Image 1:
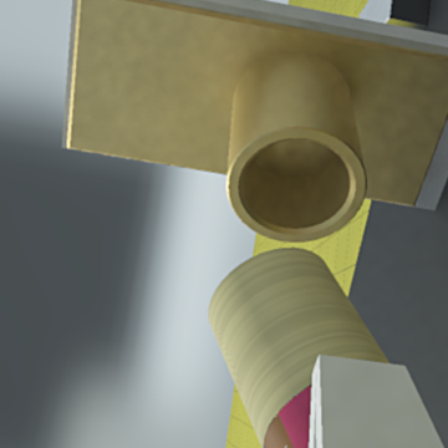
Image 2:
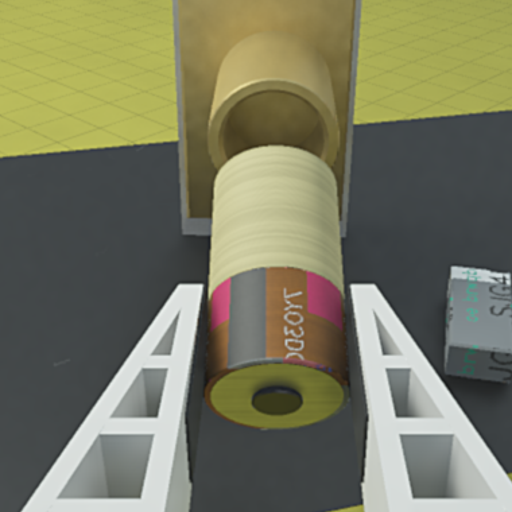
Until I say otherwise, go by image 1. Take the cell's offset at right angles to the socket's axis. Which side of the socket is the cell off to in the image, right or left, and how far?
Left, 6.5 mm
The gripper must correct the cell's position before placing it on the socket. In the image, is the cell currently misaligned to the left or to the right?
To the left
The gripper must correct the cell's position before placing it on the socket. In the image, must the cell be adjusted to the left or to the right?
To the right
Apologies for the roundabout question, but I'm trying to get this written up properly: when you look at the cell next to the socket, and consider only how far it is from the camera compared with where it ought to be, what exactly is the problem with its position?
It's too close to the camera
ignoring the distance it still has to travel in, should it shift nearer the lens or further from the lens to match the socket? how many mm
further from the lens, 2.0 mm
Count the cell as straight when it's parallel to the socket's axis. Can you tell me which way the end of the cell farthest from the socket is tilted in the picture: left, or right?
Right
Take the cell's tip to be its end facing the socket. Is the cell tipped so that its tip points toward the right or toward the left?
Its tip points toward the left.
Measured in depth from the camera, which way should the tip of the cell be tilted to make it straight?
Away from the camera
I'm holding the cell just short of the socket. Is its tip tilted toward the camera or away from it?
Toward the camera.
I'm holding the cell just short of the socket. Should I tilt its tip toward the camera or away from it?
Away from the camera.
